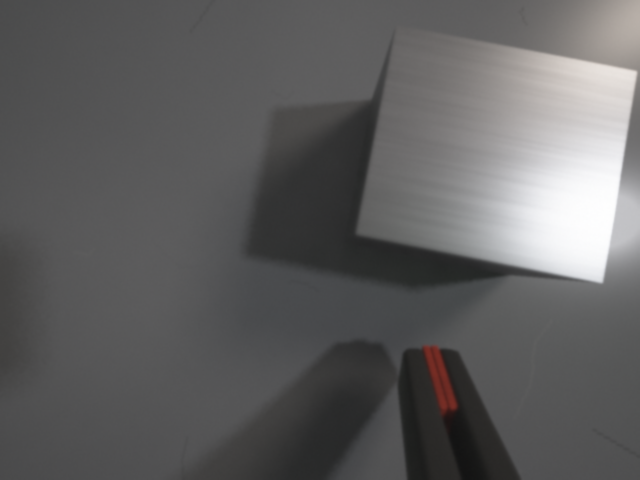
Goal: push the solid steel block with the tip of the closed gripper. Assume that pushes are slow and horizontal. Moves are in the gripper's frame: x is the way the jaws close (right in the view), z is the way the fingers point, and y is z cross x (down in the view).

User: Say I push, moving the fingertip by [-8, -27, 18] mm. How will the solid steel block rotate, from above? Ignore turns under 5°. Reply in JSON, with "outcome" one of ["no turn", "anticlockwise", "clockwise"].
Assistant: {"outcome": "clockwise"}

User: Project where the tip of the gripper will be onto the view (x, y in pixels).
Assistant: [387, 212]

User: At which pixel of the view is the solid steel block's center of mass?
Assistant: [463, 172]

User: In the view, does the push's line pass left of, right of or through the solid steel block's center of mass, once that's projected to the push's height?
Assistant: Left of it

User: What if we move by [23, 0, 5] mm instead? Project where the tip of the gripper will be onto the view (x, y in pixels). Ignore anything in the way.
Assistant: [525, 349]
